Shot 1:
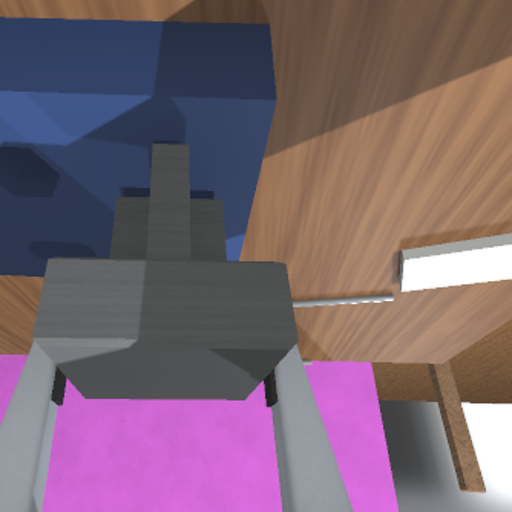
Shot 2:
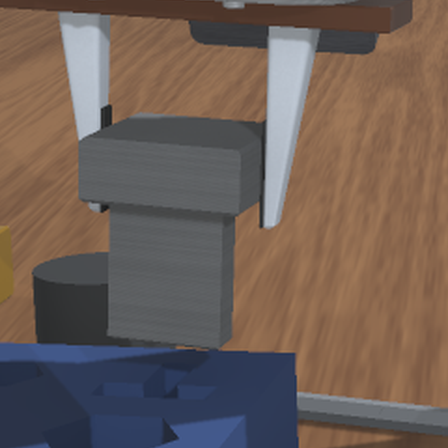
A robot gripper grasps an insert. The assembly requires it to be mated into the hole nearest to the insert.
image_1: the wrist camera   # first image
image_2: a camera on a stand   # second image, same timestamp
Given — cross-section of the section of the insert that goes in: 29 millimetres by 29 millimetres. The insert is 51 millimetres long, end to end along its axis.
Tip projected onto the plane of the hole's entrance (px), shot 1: (173,157)
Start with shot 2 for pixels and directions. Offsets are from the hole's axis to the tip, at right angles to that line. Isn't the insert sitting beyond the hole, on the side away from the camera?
Yes
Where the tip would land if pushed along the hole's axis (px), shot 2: (184,370)
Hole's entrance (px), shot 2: (164,379)
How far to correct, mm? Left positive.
4.9 mm
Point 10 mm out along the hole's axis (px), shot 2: (162,341)
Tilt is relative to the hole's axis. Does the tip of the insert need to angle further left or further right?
Further right
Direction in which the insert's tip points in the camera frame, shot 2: [-0.03, 0.97, 0.24]
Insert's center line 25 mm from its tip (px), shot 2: (184,233)
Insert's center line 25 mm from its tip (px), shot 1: (168,266)
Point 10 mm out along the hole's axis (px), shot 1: (163,205)
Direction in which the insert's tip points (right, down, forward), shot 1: [0.00, -0.87, 0.50]
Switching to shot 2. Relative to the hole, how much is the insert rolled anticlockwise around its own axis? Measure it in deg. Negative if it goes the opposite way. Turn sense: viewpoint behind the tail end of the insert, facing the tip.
-3
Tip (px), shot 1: (170,185)
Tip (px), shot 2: (182,329)
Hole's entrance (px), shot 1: (166,179)
